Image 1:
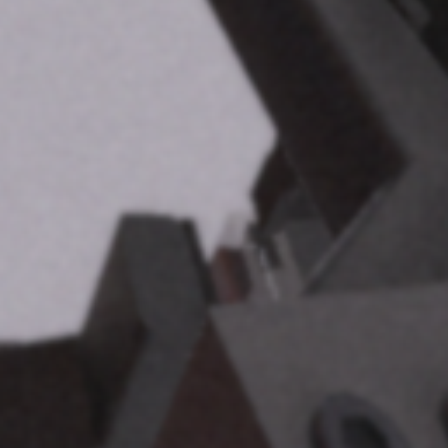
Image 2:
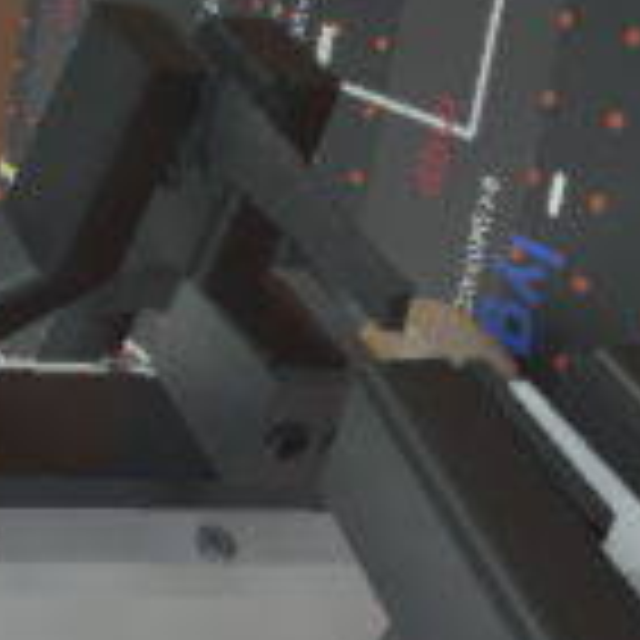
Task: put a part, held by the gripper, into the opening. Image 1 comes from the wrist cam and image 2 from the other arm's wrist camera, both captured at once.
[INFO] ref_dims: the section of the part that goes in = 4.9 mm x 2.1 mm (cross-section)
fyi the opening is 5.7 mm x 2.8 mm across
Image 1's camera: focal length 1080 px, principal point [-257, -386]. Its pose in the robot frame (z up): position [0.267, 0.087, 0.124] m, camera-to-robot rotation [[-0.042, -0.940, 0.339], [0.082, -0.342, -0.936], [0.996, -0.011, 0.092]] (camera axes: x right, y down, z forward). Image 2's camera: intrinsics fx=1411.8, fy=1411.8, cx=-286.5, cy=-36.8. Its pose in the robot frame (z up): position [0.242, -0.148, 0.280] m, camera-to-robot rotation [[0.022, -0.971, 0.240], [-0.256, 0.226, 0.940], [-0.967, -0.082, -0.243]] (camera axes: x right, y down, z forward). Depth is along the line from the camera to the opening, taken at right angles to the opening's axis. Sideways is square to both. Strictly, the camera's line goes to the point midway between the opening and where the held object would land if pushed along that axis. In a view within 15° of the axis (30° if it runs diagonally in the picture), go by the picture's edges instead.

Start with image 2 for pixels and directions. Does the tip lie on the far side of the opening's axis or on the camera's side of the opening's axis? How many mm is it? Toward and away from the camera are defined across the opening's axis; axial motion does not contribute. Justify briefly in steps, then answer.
Image 2: tip at [398, 313], opening at [425, 363]
Image 1: tip at [264, 216], opening at [265, 247]
Let g be the gap along the axis, d the offset away from image 2's camera, and s the offset to the right in image 2
s ≈ 1.0 mm
In image 2 it looks 4.3 mm out along the axis: 0.83 g - 0.56 d = 4.3
In image 1 it looks 2.7 mm out along the axis: 0.62 g - 0.78 d + 0.08 s = 2.7
Solving: g = 6.3 mm, d = 1.6 mm
Answer: Far side, 1.6 mm
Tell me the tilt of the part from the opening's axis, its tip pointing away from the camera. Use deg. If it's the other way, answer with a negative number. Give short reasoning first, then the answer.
Tip at [398, 313]
30 mm back along its center line: [224, 120]
If it were straight, that would be at [224, 116]
The difference has a component of 2.8 px away from the camera
At about 7.17 px/mm, that's 2.8 / 7.17 = 0.4 mm
Its tail end leans asin(0.4 / 30) = 1° that way, so its tip points towards the camera
Answer: -1
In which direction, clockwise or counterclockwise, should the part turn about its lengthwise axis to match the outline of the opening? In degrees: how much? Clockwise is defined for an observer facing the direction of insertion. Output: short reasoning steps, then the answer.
Across its tip, its midline runs from [386, 314] to [409, 311]
Matched to the opening, that would run from [386, 314] to [409, 312]
So it's rolled about 2° clockwise
Answer: Counterclockwise, 2°
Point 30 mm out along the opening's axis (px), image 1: [344, 71]
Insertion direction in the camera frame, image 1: [-0.03, 0.87, 0.49]
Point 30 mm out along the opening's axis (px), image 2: [238, 149]
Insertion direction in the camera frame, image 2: [0.18, 0.46, -0.87]
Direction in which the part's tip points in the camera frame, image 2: [0.17, 0.45, -0.88]
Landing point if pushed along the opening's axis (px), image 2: [445, 366]
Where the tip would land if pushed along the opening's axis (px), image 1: [249, 250]
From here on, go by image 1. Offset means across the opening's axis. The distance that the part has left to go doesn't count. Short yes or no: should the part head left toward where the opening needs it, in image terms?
No
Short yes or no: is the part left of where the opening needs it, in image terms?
Yes
